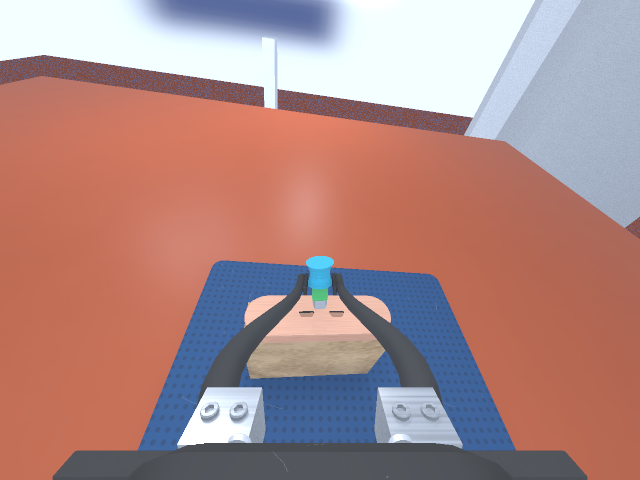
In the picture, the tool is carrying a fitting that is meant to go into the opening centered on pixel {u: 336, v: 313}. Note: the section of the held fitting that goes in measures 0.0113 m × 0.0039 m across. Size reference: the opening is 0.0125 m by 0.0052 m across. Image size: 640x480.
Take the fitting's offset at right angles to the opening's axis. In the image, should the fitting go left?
No
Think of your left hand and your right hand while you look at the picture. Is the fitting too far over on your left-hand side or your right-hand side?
It's too far over on the left-hand side.
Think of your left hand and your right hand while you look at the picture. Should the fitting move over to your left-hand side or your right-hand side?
It should move over to the right-hand side.
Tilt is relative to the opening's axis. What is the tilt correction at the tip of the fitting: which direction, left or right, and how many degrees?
Left, 8°
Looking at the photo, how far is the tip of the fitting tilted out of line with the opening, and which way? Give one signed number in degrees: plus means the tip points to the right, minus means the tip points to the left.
8°
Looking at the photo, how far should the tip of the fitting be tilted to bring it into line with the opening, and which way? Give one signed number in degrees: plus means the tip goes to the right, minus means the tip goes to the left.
-8°
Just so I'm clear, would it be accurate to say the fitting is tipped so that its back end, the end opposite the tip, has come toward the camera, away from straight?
No
